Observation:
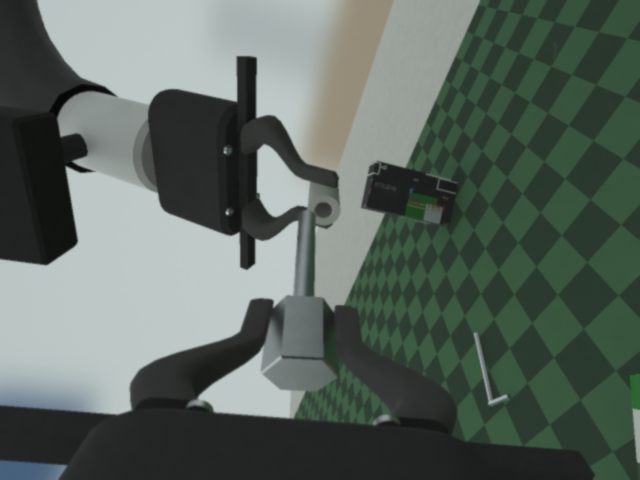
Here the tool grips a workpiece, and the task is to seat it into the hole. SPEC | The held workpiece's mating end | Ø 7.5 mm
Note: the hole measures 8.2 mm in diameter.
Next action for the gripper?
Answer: Swing the workpiece's back end 12.6° toward the viewer, pivoting on its tip. Move the workpiece 7 mm to the right and 4 mm away from the viewer. Then guide it straight in.
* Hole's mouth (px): (323, 210)
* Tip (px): (307, 216)
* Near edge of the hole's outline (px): (324, 202)
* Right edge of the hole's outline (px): (332, 211)
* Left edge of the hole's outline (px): (315, 210)
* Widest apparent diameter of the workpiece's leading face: 17 px
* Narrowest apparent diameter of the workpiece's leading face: 13 px
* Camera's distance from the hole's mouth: 17.5 cm
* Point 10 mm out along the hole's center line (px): (323, 220)
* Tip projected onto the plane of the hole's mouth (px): (308, 202)
